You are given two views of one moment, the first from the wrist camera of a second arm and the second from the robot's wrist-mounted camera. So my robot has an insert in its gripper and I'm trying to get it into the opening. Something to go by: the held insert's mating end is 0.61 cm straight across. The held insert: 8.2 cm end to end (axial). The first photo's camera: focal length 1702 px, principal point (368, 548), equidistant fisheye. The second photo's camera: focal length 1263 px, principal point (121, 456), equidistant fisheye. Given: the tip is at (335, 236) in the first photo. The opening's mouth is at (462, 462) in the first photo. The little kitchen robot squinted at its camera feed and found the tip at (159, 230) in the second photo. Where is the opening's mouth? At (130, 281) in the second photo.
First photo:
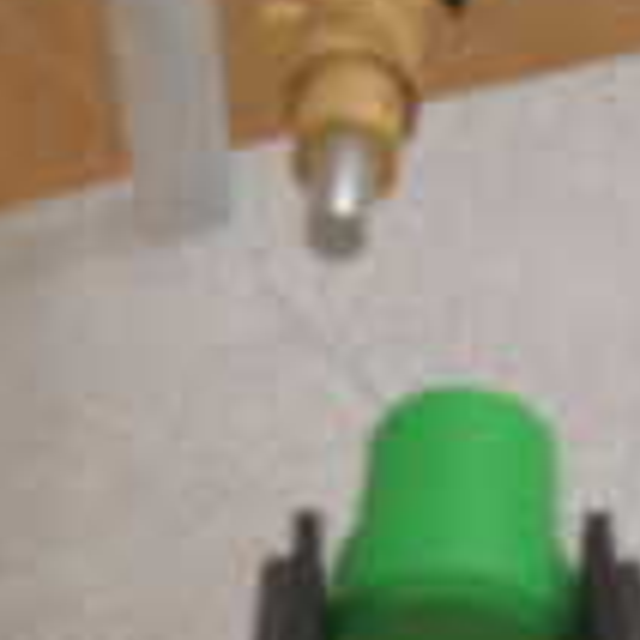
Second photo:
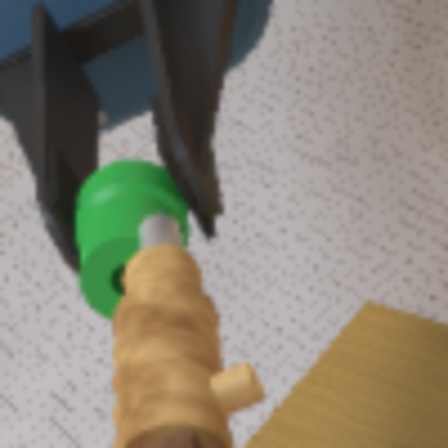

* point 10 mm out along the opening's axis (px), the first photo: (467, 394)
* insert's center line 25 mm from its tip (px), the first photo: (351, 110)
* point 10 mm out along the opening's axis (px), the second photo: (129, 314)
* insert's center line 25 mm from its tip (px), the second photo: (165, 322)
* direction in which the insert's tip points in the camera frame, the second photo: [-0.01, -0.64, 0.77]
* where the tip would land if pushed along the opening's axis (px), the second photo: (160, 184)
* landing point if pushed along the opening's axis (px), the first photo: (317, 325)
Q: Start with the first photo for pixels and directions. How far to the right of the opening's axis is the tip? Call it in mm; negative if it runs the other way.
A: -14
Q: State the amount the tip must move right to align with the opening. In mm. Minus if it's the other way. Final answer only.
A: +14
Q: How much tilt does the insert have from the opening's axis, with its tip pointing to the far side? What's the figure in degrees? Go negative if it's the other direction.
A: 0
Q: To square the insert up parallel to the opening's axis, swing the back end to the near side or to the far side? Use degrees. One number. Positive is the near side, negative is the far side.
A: 0
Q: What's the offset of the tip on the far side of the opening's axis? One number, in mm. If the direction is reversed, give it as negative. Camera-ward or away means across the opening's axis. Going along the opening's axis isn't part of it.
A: -13
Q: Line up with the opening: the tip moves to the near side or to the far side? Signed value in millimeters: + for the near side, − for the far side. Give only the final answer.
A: -13
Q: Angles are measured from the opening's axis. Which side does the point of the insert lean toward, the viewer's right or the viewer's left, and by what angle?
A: The viewer's right, 2°
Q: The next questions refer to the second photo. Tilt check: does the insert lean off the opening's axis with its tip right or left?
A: left
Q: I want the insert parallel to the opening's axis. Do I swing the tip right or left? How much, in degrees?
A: 2° right
